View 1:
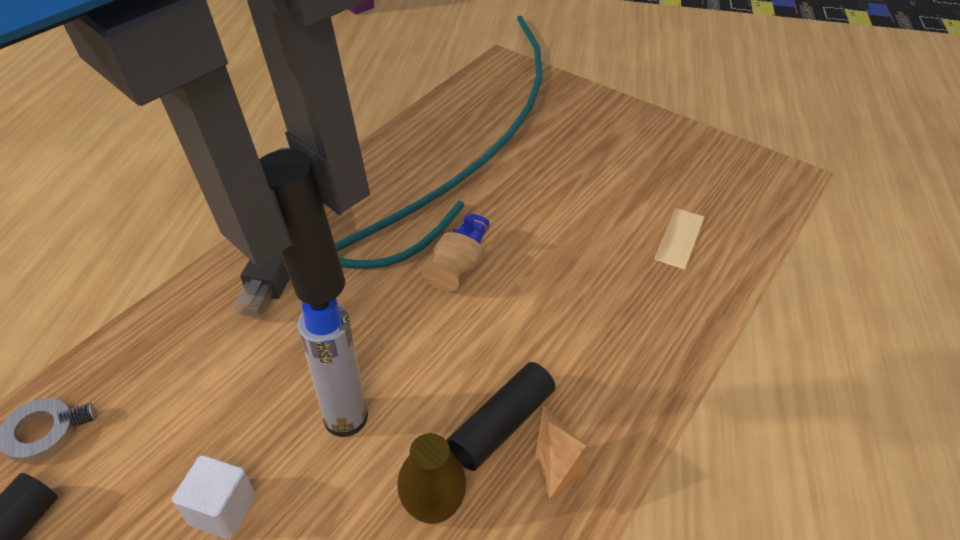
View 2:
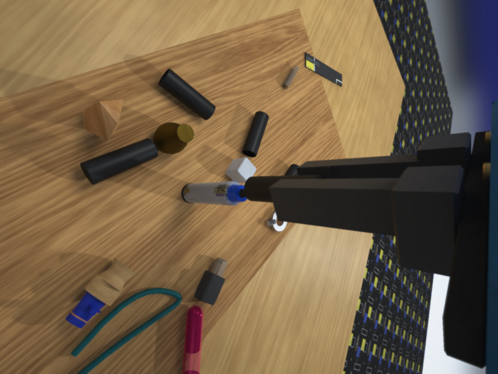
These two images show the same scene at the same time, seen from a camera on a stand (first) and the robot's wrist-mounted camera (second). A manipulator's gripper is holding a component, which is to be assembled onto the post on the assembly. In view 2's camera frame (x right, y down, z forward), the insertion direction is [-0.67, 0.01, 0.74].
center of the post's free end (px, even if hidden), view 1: (316, 291)
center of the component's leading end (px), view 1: (320, 286)
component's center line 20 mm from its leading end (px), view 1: (305, 242)
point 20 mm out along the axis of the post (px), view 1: (306, 249)
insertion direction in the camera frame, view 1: [-0.01, 0.68, 0.73]
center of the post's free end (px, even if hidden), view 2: (248, 193)
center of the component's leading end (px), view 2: (252, 188)
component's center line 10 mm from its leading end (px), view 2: (264, 189)
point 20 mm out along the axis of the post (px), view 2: (269, 193)
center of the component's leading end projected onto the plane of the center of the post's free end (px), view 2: (246, 188)
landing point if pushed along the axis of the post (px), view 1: (323, 297)

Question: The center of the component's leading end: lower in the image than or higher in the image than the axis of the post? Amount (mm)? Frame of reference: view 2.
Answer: 3 mm higher

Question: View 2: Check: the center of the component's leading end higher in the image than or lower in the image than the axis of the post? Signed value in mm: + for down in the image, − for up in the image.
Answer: -3

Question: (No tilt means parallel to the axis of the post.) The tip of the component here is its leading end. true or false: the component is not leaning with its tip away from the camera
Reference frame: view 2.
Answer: true

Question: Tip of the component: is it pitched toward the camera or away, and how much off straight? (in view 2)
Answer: Toward, 4°

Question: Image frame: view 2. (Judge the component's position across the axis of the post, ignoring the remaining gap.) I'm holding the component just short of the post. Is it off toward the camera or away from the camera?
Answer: It's off toward the camera.

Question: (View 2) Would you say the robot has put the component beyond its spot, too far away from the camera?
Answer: No
